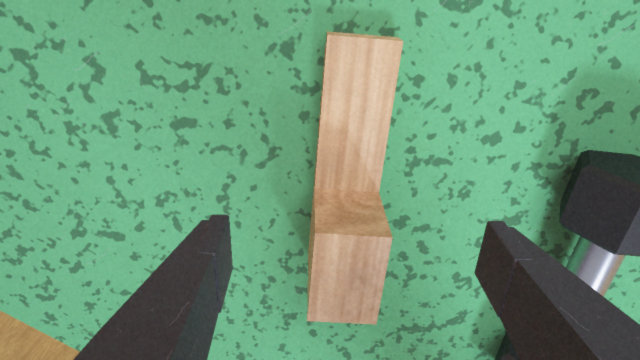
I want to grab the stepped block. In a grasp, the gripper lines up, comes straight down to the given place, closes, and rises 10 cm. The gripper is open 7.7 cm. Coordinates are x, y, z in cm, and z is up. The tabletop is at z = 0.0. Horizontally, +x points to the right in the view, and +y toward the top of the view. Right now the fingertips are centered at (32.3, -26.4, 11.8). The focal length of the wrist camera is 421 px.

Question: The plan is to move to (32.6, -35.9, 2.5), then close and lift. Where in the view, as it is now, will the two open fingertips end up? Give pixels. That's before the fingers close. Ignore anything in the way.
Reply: (277, 283) and (404, 286)

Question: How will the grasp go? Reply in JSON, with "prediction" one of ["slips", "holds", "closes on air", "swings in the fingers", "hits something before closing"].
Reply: {"prediction": "holds"}

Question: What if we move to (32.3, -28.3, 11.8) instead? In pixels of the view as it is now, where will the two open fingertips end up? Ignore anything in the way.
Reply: (237, 290) and (470, 294)

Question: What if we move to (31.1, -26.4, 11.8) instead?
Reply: (191, 242) and (440, 248)

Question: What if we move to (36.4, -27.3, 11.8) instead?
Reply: (364, 262) and (602, 267)

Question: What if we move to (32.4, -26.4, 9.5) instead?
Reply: (247, 205) and (462, 210)

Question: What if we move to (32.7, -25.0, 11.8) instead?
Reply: (240, 202) and (501, 208)

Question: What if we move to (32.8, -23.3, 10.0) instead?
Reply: (249, 124) and (494, 131)

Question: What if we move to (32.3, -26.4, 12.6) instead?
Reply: (226, 259) and (490, 264)
